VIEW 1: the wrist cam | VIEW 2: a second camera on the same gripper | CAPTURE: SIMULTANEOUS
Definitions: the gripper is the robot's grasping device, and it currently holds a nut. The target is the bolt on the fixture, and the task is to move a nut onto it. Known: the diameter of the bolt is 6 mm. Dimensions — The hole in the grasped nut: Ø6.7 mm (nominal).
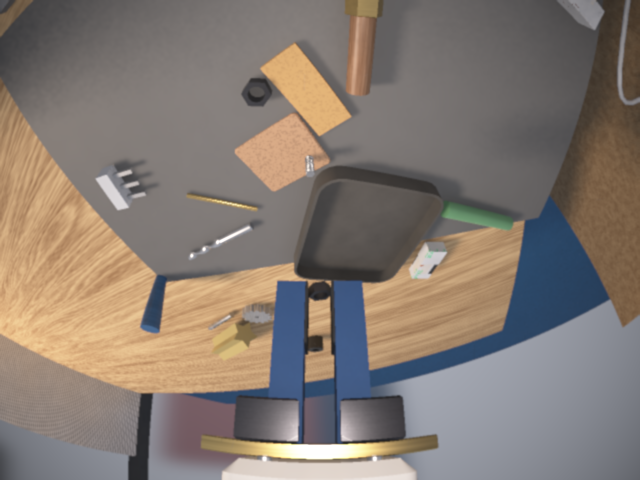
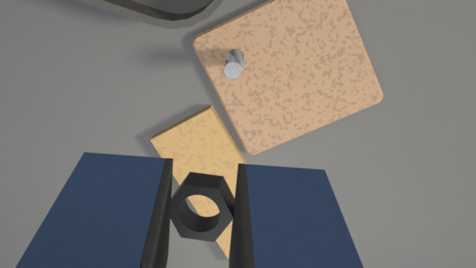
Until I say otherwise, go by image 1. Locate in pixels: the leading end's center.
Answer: [318, 286]

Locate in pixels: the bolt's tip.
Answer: [310, 174]

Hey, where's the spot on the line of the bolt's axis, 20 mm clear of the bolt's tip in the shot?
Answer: [311, 193]

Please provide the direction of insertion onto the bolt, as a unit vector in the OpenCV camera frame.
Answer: [-0.07, -0.77, 0.63]

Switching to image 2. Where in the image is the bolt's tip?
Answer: [232, 70]

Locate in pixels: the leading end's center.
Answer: [205, 199]

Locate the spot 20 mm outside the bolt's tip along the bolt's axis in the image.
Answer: [228, 89]

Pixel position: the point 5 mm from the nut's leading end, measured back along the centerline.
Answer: [199, 213]

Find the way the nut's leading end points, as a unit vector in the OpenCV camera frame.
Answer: [0.14, -0.35, 0.93]

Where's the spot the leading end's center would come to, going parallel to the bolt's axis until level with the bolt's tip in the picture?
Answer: [232, 70]

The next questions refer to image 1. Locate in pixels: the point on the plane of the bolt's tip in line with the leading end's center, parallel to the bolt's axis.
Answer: [310, 174]

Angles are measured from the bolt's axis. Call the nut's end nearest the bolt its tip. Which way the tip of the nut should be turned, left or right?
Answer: It should be turned to the right.

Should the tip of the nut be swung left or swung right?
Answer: It should be swung right.
